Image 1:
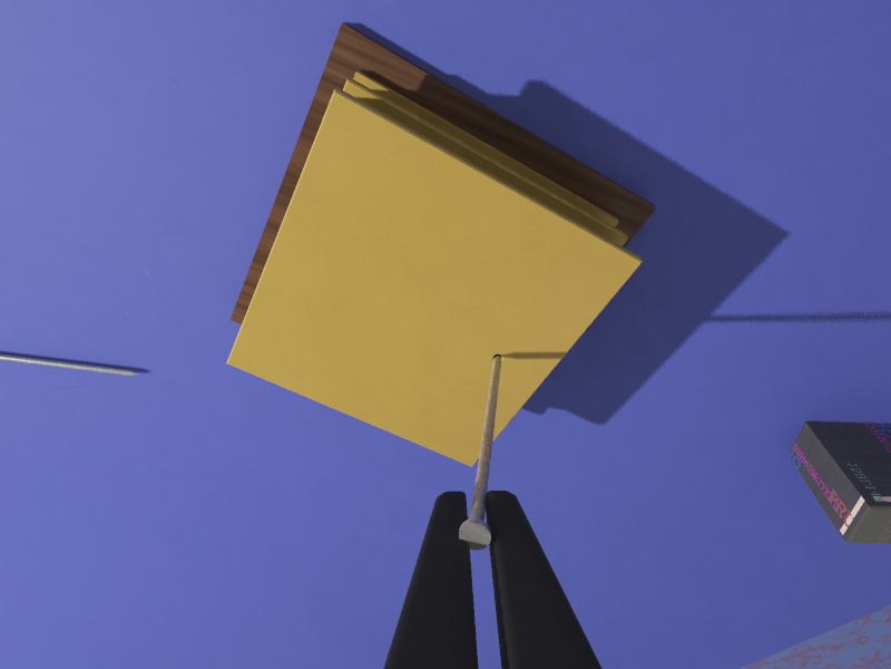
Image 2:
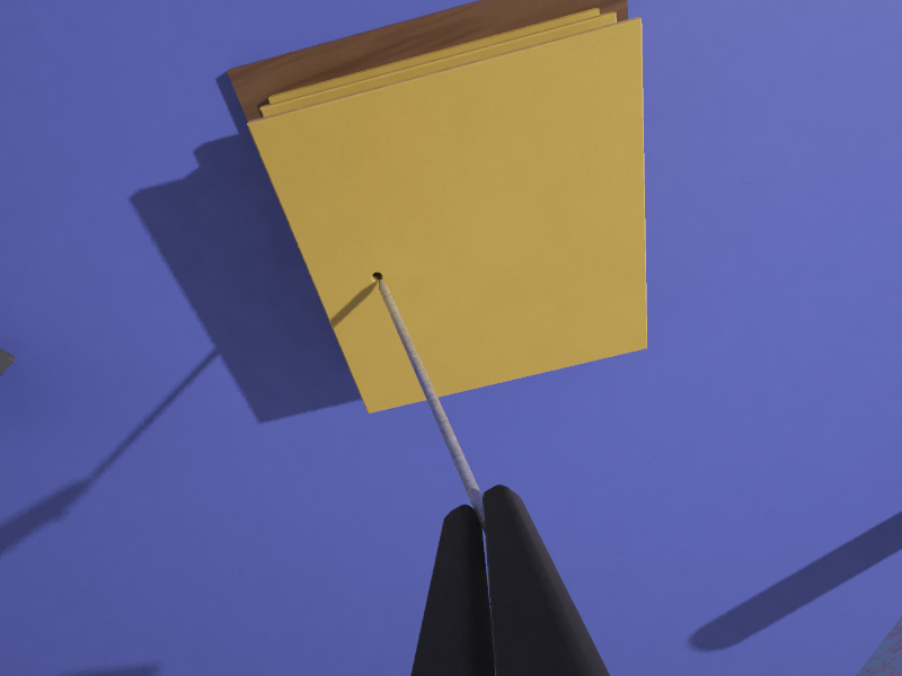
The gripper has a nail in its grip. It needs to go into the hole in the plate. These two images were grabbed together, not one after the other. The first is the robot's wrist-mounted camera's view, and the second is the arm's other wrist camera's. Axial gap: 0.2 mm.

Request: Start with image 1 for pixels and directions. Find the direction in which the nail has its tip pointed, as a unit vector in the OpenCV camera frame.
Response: [0.15, -0.30, 0.94]

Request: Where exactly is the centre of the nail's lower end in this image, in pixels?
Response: (498, 356)

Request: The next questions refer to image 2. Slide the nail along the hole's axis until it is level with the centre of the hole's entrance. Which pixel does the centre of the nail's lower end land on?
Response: (379, 279)

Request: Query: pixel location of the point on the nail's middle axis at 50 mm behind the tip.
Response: (444, 425)

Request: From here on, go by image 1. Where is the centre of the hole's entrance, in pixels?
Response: (498, 358)

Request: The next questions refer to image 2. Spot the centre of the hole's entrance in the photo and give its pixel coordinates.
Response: (377, 277)

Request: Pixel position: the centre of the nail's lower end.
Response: (379, 279)

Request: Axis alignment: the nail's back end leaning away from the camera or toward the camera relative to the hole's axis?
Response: away

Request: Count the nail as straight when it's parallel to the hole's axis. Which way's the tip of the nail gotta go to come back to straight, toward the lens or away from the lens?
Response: Away

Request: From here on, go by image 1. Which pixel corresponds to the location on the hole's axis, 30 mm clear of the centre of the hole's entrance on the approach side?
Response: (503, 430)

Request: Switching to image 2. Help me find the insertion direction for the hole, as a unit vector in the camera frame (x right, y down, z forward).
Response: [-0.09, -0.56, 0.83]

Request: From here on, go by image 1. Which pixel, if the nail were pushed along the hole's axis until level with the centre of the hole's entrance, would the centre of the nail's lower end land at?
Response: (498, 355)

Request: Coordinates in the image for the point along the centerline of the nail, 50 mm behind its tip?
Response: (487, 441)

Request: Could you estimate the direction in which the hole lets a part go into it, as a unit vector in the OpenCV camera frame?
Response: [0.06, -0.54, 0.84]

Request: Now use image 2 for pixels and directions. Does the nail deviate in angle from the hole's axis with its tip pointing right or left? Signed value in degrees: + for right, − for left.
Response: -15

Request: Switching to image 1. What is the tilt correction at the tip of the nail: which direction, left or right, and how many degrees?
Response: Left, 4°
